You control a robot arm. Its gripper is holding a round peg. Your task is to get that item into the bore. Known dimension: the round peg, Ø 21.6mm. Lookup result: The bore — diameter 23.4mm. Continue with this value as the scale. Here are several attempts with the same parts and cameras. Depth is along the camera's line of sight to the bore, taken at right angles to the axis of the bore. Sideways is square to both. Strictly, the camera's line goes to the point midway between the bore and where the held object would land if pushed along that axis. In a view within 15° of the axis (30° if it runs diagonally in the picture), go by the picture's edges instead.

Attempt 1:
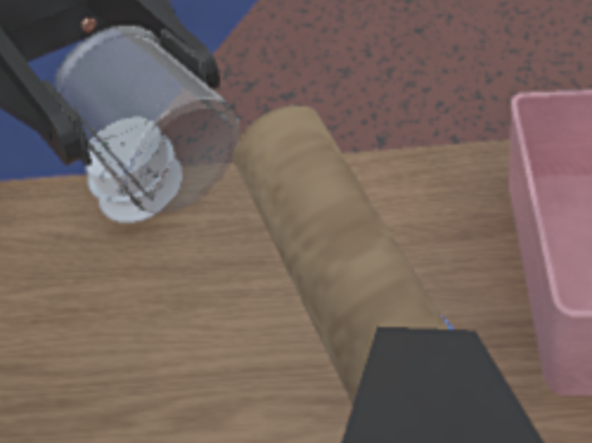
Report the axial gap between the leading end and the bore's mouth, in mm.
7.0

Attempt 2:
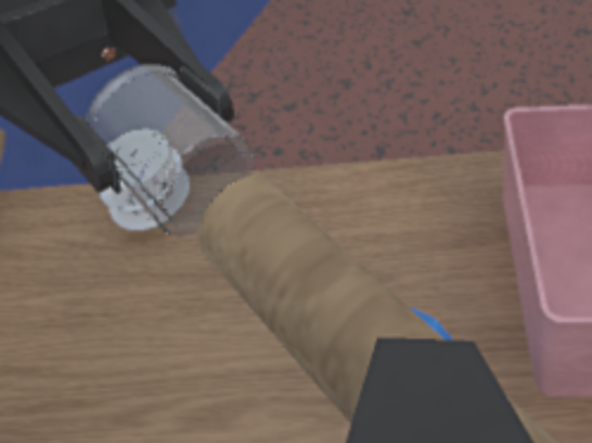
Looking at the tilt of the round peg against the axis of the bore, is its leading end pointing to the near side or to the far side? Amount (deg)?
0°
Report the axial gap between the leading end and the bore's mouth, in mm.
11.1

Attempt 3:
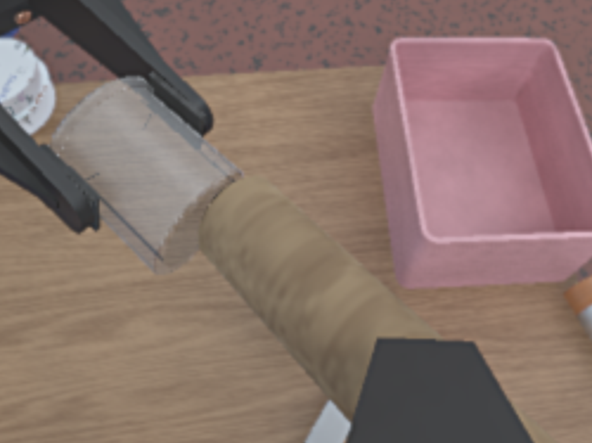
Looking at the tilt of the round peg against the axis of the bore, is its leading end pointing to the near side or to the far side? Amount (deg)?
20° to the far side
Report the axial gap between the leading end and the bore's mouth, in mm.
3.2

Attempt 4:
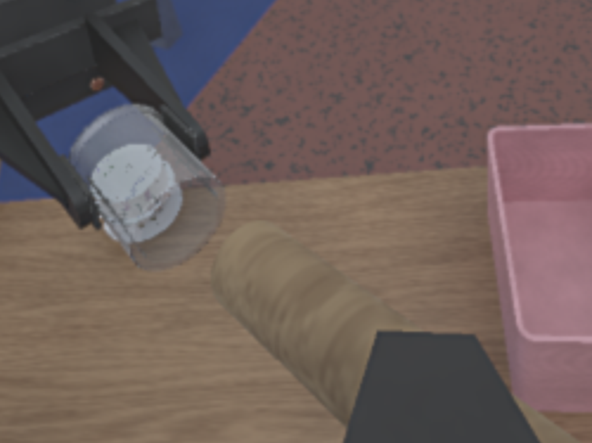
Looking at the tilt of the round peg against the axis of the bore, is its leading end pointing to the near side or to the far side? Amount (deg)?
14° to the far side
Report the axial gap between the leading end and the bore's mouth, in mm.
21.0

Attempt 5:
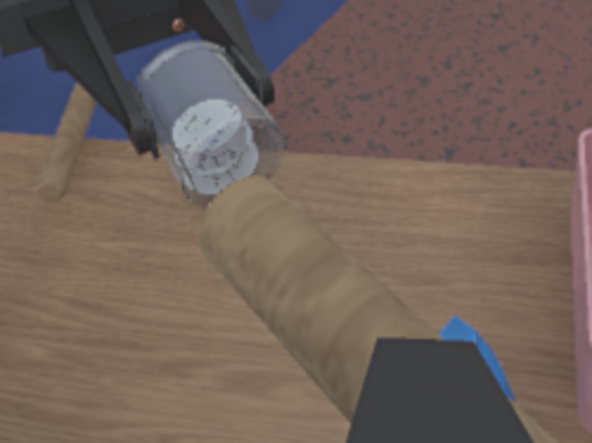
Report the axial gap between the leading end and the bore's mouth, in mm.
13.6

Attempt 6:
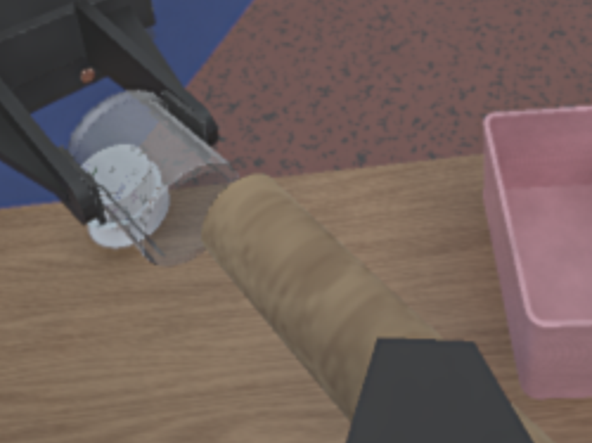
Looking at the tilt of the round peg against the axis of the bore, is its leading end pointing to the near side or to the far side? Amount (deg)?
2° to the far side
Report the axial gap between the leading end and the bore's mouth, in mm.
9.8

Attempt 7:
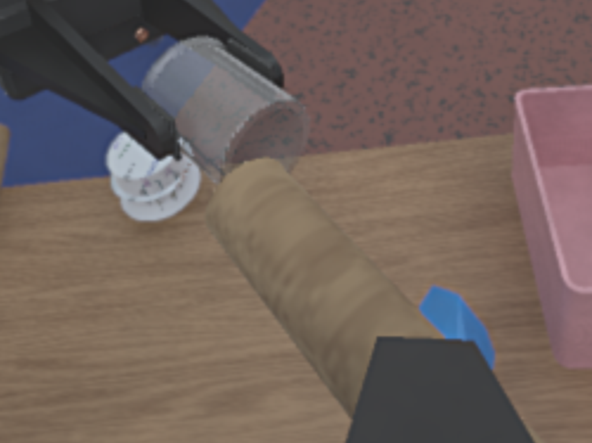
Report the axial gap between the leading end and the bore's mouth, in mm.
5.7

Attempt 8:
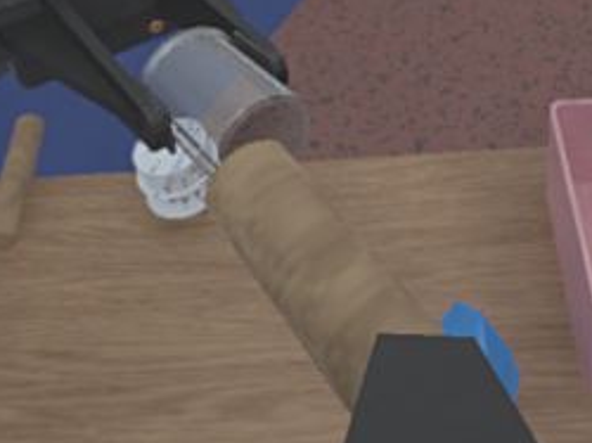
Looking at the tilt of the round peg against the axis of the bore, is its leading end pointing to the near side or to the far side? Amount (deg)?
10° to the near side
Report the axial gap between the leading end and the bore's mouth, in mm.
3.3
